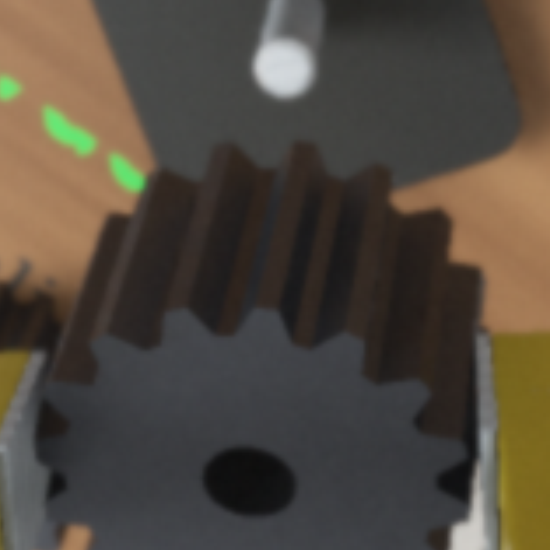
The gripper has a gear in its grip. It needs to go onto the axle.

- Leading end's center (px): (288, 307)
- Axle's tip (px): (285, 70)
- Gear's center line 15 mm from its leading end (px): (259, 437)
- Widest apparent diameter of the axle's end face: 45 px
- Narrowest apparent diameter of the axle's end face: 43 px
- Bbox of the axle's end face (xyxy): [262, 48, 307, 91]
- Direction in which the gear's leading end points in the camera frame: [0.08, -0.57, 0.82]
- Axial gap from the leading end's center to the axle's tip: 60.7 mm
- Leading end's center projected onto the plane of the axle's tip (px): (318, 95)
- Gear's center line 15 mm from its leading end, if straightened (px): (277, 384)

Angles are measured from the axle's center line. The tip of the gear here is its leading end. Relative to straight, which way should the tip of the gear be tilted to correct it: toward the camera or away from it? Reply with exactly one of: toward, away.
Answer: away

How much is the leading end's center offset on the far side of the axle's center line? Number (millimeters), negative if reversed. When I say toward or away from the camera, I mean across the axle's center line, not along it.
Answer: 2.0

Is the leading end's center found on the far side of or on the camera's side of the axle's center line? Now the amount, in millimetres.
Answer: Far side, 2.0 mm
